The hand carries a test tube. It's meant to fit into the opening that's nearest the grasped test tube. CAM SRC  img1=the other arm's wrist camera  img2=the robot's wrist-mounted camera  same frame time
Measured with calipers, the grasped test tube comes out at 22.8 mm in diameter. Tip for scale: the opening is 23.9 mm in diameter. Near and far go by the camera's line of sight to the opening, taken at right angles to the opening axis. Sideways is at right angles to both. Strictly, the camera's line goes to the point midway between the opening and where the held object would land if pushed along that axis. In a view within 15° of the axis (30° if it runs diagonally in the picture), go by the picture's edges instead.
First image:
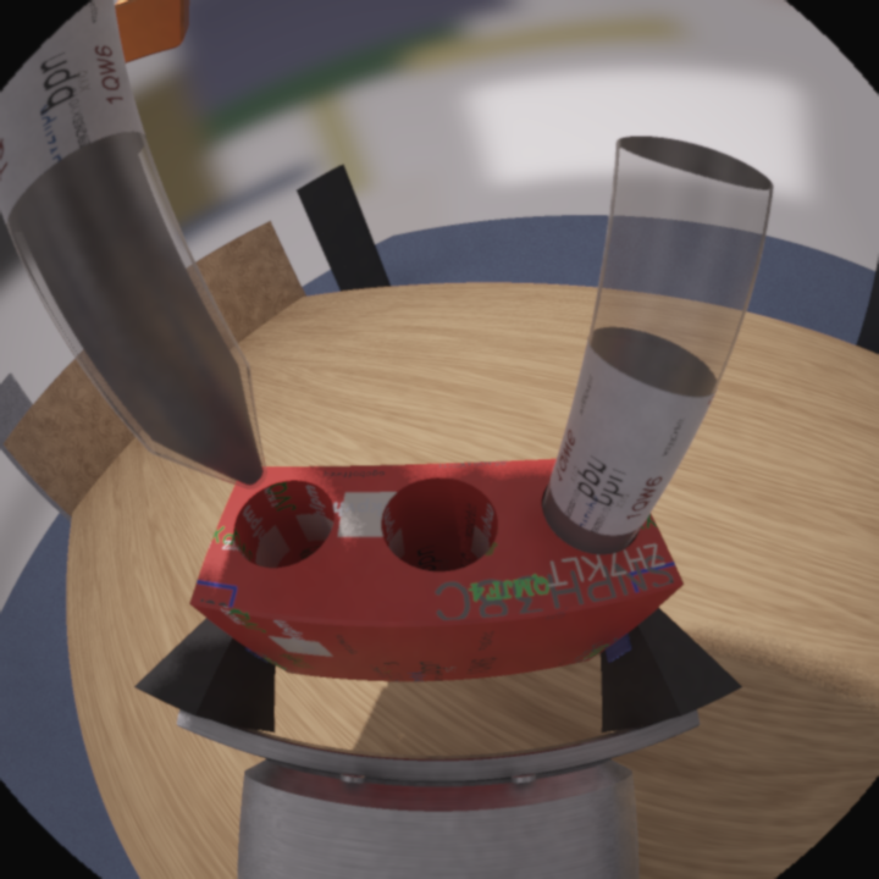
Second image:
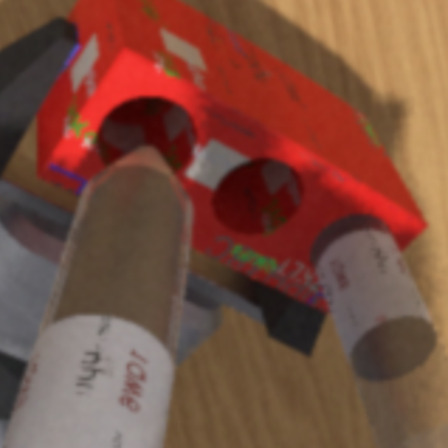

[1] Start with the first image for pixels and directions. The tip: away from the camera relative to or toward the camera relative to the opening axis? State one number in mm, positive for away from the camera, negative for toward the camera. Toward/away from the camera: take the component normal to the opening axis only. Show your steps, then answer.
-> The first image: tip at x=255, y=478, opening at x=282, y=520
The second image: tip at x=147, y=157, opening at x=146, y=139
Let g be the gap along the axis, d the offset away from the first image's camera, and s the offset to the right in the first image
s ≈ -0.9 mm
In the first image it looks 9.8 mm out along the axis: 0.68 g + 0.74 d + 0.01 s = 9.8
In the second image it looks 3.8 mm out along the axis: 0.55 g - 0.83 d + 0.08 s = 3.8
Solving: g = 11.3 mm, d = 2.8 mm
=> 2.8
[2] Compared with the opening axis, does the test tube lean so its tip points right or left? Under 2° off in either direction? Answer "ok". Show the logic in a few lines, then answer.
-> Tip at x=255, y=478
50 mm back along its center line: x=103, y=248
If it were straight, that would be at x=169, y=212
The difference has a component of 74.8 px left
At about 6.88 px/mm, that's 74.8 / 6.88 = 10.9 mm
Its rear end leans asin(10.9 / 50) = 13° that way, so its tip points right
=> Right
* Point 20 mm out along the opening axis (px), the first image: x=248, y=451
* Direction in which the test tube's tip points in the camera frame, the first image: [0.19, 0.68, 0.71]
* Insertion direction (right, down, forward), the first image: [0.00, 0.77, 0.64]
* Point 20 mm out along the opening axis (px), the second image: x=157, y=190
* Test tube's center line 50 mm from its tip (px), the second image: x=113, y=315
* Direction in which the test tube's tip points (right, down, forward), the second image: [0.23, -0.65, 0.73]
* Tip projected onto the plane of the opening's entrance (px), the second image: x=141, y=130
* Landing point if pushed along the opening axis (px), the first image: x=273, y=513
